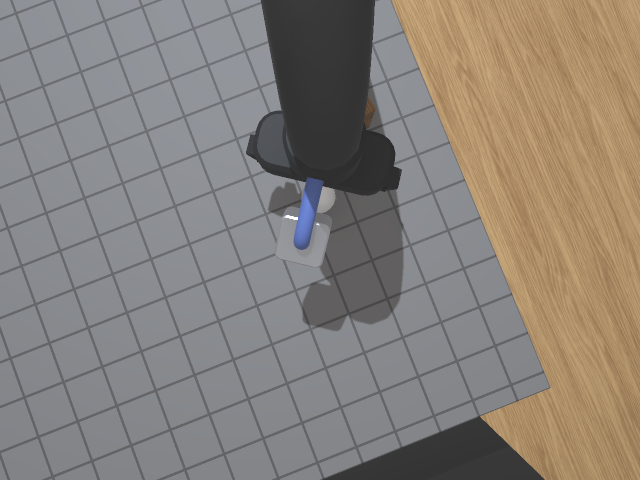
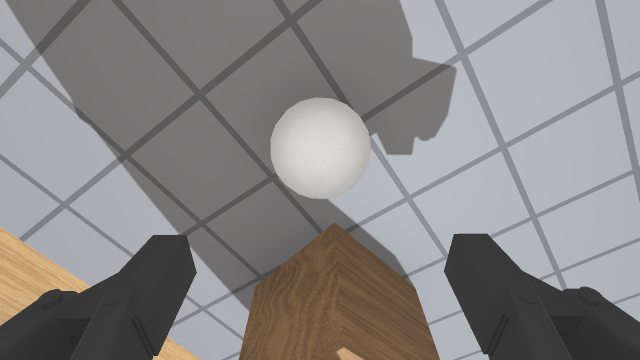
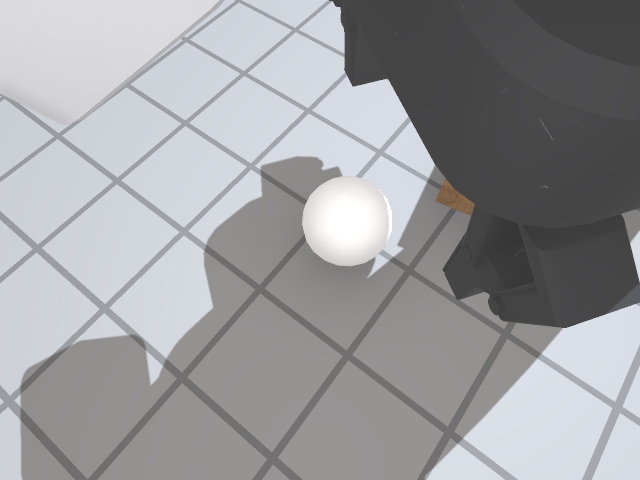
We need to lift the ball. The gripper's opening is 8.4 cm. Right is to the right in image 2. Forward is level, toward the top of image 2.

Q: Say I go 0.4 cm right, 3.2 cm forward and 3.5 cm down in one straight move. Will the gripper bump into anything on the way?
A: No.
